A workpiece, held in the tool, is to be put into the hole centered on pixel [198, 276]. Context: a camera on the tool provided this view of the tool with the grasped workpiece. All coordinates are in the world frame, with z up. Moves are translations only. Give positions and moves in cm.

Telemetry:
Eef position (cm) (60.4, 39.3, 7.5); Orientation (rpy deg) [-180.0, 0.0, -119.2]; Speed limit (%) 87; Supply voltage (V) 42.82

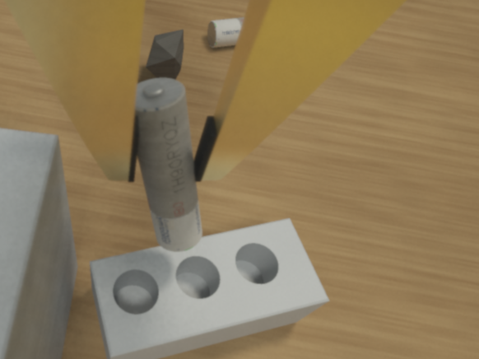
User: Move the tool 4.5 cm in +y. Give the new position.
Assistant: (60.4, 43.8, 7.5)
